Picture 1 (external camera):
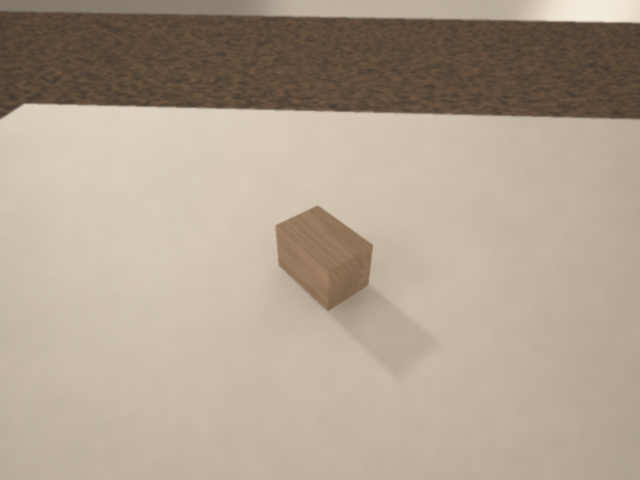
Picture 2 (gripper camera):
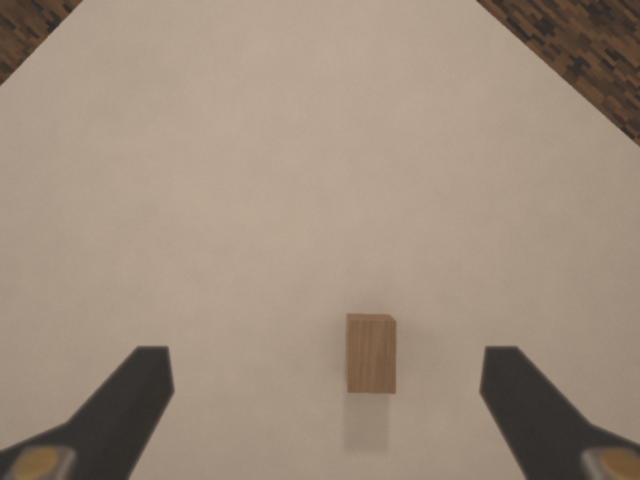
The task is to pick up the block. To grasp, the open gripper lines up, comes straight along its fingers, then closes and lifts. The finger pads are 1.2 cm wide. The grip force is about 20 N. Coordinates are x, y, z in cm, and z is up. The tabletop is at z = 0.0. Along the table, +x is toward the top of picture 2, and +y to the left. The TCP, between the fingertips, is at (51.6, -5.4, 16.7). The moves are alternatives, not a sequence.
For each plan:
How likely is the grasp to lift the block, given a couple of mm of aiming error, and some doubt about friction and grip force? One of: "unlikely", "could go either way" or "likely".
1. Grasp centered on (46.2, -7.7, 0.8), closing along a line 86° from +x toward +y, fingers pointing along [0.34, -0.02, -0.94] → could go either way
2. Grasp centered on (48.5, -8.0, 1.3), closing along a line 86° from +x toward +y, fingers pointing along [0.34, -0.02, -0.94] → likely
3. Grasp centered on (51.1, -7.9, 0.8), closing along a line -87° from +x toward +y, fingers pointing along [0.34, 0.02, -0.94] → likely
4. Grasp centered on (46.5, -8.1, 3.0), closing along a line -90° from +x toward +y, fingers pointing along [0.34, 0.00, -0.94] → unlikely
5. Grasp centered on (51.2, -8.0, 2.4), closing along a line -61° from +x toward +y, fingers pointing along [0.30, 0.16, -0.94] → unlikely
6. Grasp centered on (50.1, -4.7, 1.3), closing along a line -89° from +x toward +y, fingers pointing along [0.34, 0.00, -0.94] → unlikely
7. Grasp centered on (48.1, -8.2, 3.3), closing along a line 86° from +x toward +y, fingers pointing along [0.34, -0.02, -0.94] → unlikely
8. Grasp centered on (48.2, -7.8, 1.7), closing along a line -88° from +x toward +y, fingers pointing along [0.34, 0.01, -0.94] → likely
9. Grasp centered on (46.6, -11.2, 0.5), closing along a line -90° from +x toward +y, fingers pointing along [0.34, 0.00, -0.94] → unlikely
